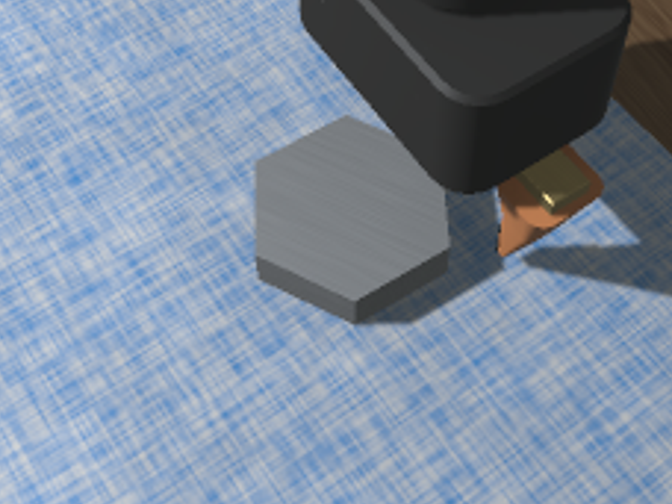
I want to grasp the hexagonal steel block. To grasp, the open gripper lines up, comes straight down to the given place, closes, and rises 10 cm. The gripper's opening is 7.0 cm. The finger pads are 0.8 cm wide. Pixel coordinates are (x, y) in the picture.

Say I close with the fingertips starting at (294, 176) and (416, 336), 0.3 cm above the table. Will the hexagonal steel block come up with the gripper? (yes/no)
no
